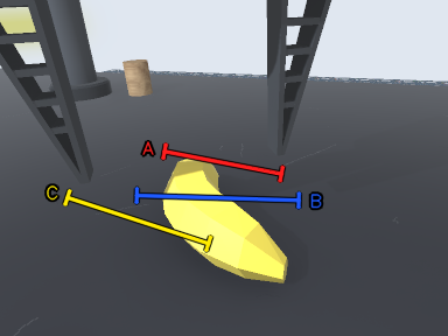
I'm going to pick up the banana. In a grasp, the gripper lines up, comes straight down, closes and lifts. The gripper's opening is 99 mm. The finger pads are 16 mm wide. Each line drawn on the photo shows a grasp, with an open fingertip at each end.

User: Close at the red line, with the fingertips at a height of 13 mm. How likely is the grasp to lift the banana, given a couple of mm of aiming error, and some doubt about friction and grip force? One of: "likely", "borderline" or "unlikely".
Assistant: unlikely
